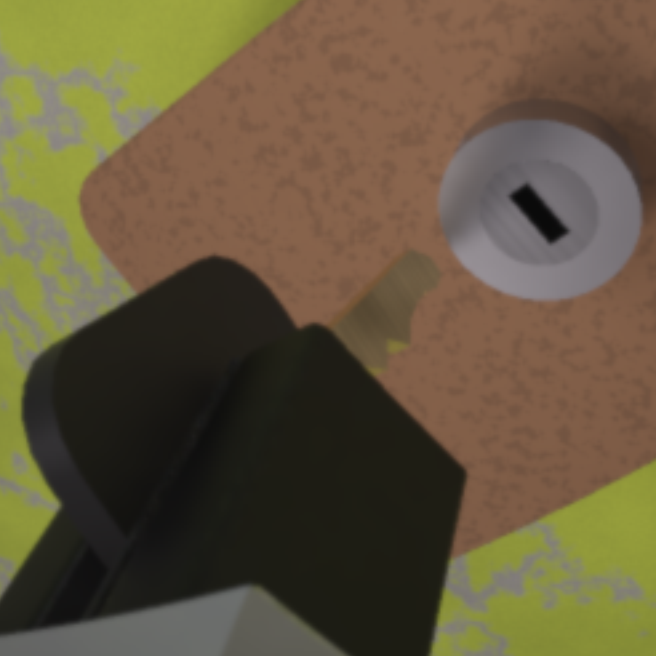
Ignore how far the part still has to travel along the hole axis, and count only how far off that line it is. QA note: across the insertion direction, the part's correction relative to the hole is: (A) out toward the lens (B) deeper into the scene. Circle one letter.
A

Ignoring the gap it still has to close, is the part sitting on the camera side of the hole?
No

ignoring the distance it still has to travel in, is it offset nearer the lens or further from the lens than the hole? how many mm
further from the lens, 9.2 mm

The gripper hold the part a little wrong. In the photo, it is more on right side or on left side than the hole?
Left side

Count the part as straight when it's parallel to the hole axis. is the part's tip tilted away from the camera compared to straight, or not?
yes

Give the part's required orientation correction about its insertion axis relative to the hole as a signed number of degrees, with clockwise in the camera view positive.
-5°

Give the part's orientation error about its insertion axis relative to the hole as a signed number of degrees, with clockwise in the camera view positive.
5°

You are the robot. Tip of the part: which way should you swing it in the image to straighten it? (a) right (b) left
b

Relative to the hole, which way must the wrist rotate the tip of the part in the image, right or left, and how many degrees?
Left, 7 degrees

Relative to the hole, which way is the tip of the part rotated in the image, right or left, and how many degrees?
Right, 7 degrees
